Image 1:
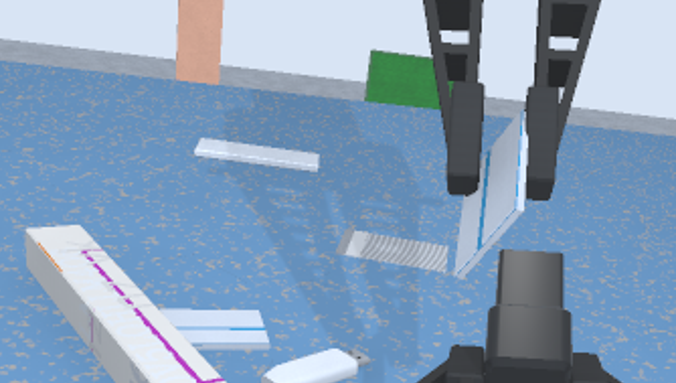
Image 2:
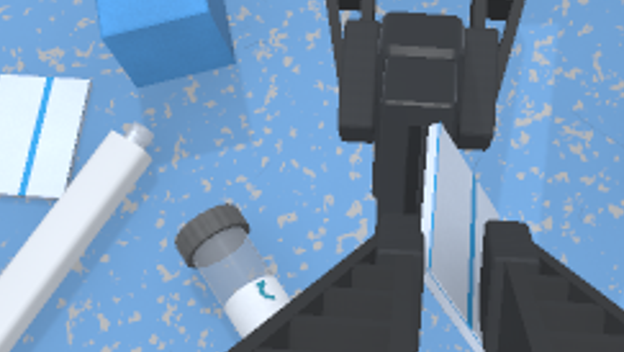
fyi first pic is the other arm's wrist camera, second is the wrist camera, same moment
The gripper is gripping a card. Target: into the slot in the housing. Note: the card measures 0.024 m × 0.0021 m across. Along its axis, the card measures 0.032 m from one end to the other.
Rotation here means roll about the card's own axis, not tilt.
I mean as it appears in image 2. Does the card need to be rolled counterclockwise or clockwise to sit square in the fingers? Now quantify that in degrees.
clockwise, 29°

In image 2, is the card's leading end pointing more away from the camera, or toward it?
away
